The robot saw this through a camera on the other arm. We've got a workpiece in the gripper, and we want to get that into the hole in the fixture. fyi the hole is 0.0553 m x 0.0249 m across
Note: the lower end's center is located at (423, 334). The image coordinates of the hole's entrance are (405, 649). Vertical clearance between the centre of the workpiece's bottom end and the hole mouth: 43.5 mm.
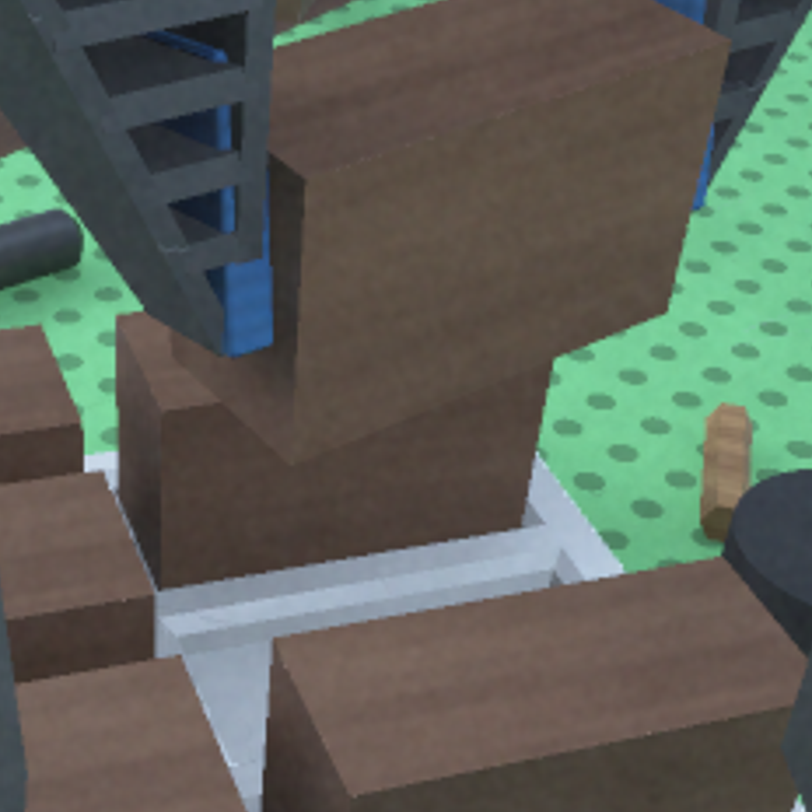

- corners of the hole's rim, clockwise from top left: (177, 625), (555, 557), (638, 674), (232, 754)
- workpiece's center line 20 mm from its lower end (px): (441, 176)
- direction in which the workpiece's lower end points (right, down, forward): [-0.01, 0.70, 0.71]
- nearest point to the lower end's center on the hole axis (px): (445, 365)
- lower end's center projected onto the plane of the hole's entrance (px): (387, 616)
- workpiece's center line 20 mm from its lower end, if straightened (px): (444, 172)
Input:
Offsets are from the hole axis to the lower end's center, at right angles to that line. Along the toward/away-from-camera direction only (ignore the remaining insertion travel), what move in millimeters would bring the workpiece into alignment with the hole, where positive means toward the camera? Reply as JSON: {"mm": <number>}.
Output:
{"mm": 6.1}
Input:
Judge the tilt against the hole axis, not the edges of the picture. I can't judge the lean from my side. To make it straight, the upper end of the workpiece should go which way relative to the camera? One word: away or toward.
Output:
away
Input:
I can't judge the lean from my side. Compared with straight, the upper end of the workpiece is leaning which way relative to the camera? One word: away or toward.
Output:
toward
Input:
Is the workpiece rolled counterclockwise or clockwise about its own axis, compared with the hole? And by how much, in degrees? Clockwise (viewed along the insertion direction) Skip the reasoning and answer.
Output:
16° counterclockwise
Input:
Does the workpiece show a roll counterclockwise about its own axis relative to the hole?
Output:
yes
